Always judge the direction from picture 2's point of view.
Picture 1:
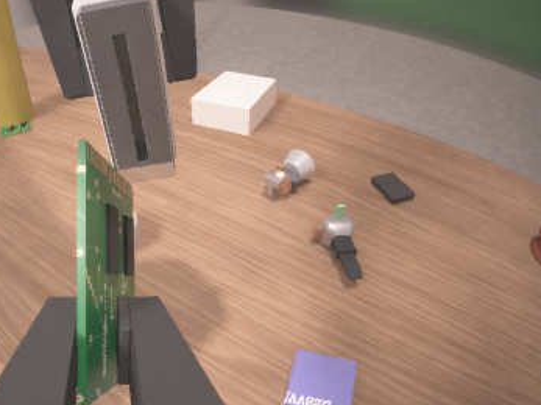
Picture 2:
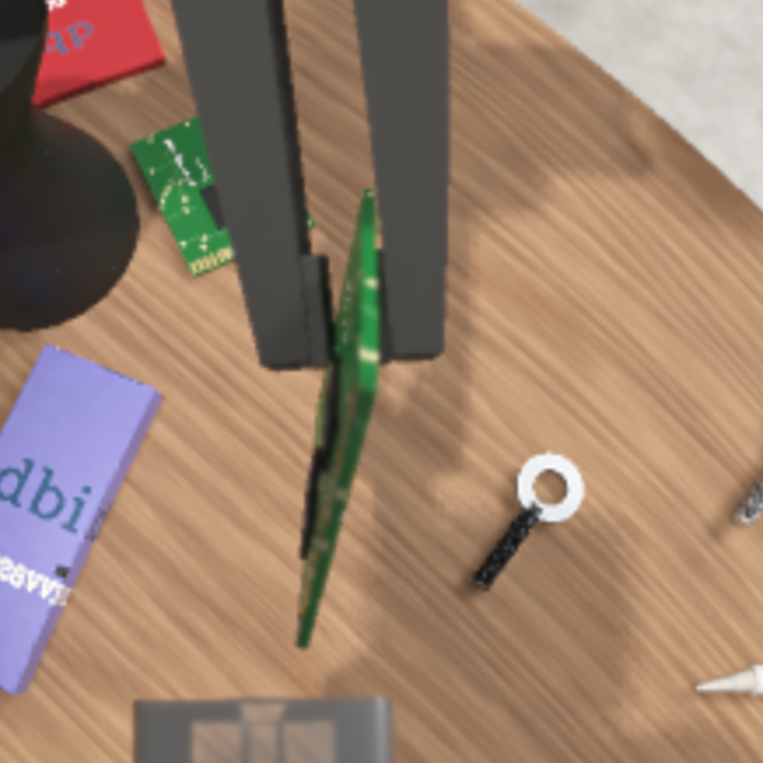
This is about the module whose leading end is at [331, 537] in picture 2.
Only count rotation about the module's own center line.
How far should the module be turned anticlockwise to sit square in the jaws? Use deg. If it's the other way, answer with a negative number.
18
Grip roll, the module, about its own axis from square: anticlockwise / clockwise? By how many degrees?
Clockwise, 18°
